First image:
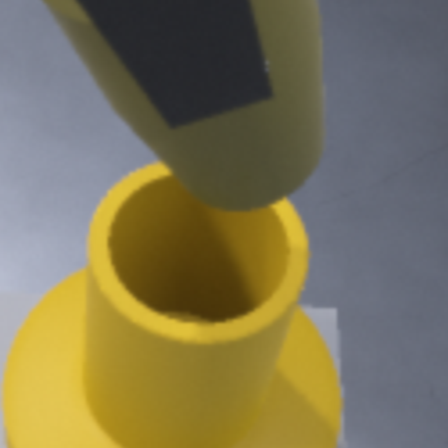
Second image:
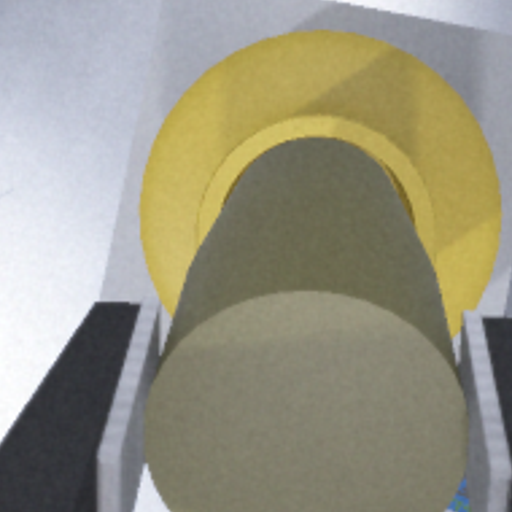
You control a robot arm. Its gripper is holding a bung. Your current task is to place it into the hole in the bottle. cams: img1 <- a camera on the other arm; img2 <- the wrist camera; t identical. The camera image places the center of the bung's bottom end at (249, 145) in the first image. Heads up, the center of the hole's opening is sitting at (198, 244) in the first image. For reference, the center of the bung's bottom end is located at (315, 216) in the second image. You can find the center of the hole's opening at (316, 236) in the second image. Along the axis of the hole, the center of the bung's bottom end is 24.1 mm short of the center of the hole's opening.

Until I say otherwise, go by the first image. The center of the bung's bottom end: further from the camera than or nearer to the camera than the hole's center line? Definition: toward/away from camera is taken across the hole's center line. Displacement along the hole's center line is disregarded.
further

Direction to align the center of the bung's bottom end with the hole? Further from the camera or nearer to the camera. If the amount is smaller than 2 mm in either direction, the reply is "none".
none

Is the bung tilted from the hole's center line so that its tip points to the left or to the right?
right

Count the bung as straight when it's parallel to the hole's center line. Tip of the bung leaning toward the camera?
No

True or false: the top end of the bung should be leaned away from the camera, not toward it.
True
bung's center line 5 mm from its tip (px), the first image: (240, 125)
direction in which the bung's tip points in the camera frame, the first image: [0.35, 0.42, 0.84]
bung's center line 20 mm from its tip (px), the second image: (312, 298)
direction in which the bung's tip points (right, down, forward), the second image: [0.00, -0.26, 0.97]
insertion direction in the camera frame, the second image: [0.00, 0.11, 0.99]
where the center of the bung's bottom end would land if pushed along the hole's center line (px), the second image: (317, 203)
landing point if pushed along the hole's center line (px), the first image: (227, 242)

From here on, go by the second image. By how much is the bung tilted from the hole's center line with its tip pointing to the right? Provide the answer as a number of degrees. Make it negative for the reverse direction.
0

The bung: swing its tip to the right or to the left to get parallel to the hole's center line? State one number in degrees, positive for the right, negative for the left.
0
